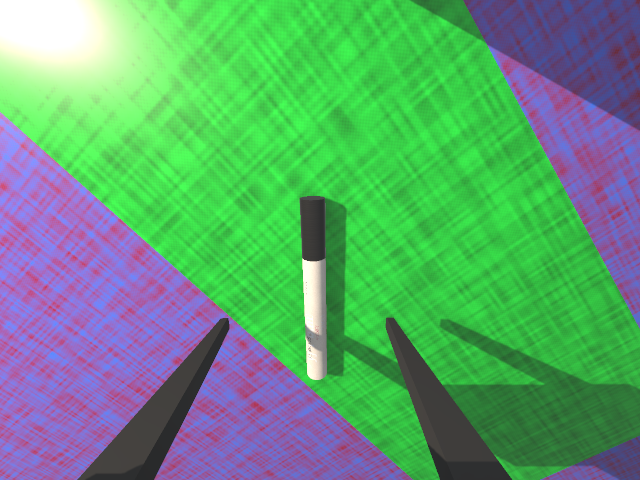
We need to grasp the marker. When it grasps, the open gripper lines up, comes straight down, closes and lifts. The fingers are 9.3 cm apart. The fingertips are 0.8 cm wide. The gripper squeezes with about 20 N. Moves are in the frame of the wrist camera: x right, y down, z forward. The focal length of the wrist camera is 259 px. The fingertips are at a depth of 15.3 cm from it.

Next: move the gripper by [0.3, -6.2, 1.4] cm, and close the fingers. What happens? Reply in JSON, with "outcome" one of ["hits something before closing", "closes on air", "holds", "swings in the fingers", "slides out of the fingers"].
{"outcome": "holds"}

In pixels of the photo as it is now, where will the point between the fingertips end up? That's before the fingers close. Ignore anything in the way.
[313, 219]

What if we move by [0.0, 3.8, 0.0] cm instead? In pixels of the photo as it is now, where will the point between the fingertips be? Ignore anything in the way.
[307, 386]

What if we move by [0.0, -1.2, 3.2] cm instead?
[309, 291]

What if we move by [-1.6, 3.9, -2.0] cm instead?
[274, 410]

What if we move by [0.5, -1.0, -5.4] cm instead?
[313, 342]

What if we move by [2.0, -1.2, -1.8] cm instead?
[343, 311]

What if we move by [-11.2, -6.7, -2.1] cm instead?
[86, 204]

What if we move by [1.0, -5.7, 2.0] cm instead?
[324, 228]
